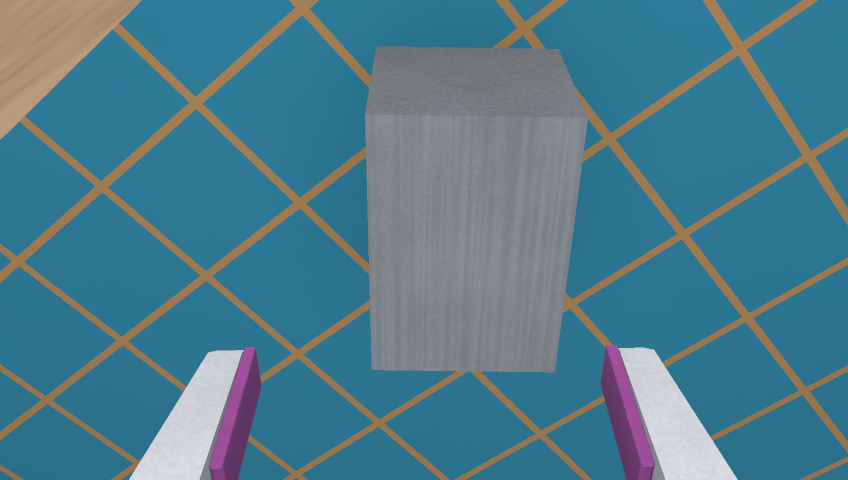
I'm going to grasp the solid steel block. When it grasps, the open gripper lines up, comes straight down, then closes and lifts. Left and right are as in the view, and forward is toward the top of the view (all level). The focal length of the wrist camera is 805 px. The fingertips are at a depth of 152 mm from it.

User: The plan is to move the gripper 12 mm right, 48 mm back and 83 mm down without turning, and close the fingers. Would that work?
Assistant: No

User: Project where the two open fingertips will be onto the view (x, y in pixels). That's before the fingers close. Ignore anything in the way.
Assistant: (362, 309) and (572, 307)

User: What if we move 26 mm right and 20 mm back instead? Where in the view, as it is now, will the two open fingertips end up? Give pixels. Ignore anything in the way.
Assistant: (397, 443) and (719, 441)

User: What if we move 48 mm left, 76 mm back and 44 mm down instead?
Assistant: (148, 466) and (375, 465)
